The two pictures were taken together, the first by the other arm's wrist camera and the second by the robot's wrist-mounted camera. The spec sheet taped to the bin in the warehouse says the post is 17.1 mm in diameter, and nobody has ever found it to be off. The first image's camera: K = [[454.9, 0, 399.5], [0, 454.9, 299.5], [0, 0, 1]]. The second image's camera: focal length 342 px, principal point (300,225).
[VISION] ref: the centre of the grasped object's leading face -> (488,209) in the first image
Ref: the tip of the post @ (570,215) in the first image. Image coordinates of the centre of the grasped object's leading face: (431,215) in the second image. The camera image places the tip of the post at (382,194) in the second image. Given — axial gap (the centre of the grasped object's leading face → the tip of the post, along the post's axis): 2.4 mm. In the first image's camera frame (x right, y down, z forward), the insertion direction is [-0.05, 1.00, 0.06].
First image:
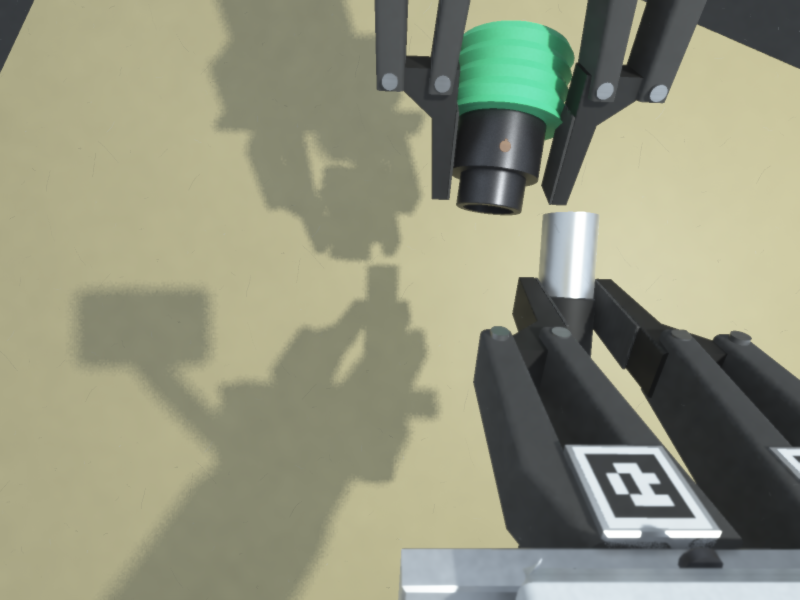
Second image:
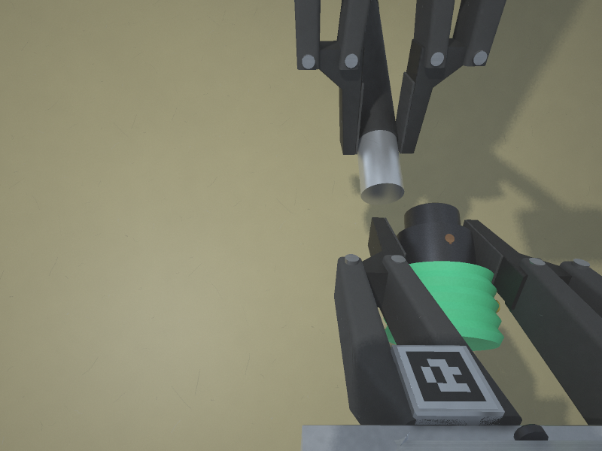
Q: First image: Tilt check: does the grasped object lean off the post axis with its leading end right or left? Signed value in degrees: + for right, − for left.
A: -5
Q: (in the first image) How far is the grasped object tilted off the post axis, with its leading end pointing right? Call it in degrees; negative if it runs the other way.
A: -5
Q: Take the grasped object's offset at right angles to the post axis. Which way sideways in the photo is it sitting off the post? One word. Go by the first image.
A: left
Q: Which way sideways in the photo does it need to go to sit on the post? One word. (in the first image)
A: right
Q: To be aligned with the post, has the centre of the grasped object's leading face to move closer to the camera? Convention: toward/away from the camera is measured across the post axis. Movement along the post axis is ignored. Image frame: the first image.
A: yes
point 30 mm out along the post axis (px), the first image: (577,119)
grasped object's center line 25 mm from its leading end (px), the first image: (499,136)
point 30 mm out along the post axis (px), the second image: (390,265)
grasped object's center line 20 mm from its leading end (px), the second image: (434,258)
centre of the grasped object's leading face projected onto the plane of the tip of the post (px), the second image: (430,210)
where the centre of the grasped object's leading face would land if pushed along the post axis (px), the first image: (487,216)
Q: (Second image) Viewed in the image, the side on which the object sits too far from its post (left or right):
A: Right
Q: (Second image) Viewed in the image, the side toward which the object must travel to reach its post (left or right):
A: Left
